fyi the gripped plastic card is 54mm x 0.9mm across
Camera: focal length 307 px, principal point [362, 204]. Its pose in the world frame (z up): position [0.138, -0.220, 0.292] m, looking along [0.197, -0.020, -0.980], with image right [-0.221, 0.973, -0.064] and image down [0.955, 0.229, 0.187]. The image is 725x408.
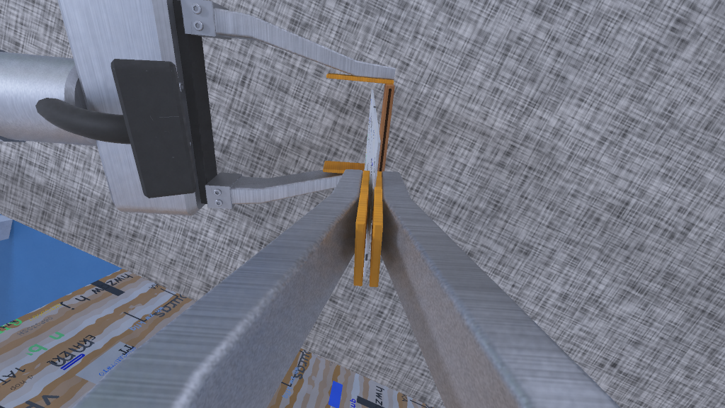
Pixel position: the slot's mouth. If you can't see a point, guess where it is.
[384, 135]
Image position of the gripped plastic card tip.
[367, 138]
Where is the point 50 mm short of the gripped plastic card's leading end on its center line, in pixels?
[369, 174]
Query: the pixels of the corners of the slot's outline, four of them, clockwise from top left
[388, 89], [391, 90], [381, 175], [378, 175]
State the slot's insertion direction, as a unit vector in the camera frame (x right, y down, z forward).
[0.05, -0.41, 0.91]
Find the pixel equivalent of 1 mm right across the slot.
1.6
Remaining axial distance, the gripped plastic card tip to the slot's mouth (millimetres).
Can't tell exactly when looking along the axis: about 3 to 24 mm. A look from the side would help.
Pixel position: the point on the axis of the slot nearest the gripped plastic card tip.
[385, 139]
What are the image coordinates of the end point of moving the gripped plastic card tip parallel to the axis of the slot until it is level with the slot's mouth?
[368, 133]
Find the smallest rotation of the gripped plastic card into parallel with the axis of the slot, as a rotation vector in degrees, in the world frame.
[4, -5, 0]
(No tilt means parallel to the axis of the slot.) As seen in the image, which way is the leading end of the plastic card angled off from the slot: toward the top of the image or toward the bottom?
top
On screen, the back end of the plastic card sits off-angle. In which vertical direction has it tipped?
Down
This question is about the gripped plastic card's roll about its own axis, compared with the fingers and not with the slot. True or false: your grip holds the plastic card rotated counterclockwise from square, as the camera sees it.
False
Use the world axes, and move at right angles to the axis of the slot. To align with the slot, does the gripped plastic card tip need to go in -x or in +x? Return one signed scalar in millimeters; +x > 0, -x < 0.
-1.2
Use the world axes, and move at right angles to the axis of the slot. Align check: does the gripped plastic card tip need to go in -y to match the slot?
no
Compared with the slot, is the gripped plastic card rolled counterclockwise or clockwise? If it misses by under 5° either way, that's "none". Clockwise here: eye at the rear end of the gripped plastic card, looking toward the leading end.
none
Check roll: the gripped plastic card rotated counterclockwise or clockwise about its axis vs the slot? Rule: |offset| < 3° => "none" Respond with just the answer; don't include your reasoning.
none
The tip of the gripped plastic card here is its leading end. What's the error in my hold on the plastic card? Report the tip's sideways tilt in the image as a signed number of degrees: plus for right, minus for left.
-2.5°
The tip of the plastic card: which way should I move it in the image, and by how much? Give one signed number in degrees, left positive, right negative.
-2.5°
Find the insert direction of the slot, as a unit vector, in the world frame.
[-0.22, -0.07, -0.97]
